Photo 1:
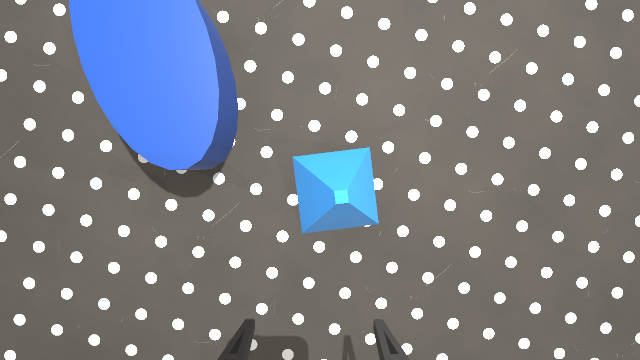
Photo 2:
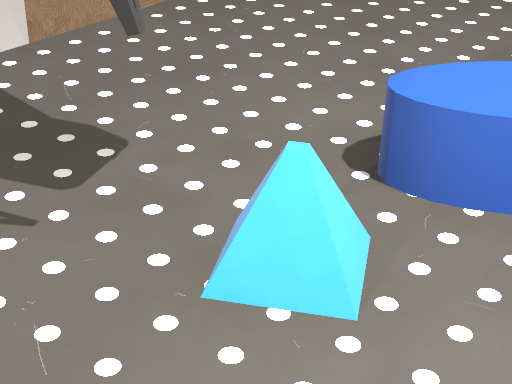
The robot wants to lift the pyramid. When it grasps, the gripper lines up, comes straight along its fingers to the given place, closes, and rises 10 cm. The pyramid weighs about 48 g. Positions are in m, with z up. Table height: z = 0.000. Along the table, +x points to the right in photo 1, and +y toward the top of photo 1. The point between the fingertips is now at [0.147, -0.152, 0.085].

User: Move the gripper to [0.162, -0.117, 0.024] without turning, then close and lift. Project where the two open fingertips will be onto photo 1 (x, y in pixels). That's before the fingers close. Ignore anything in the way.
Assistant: [298, 218] and [380, 218]

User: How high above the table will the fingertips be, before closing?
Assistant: 0.024 m

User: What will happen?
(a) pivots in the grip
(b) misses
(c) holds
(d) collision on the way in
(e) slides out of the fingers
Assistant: e

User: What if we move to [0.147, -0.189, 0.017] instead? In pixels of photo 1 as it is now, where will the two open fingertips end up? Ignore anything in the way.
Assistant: [275, 328] and [354, 328]

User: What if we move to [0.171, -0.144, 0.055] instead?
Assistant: [310, 278] and [407, 279]

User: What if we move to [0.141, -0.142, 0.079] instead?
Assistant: [242, 294] and [356, 295]

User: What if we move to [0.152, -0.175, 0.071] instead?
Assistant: [270, 356] and [377, 357]

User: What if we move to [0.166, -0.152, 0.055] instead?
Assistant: [301, 295] and [398, 295]

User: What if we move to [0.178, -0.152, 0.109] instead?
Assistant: [329, 356] and [473, 356]

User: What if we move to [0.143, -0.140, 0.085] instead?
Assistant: [245, 293] and [364, 294]
